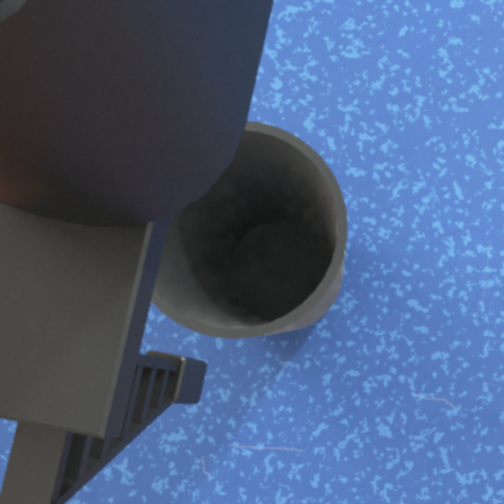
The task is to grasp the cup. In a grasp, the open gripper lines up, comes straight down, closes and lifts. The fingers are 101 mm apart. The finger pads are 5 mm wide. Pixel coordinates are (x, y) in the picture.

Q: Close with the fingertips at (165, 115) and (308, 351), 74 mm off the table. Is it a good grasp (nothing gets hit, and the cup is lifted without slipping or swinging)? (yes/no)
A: yes
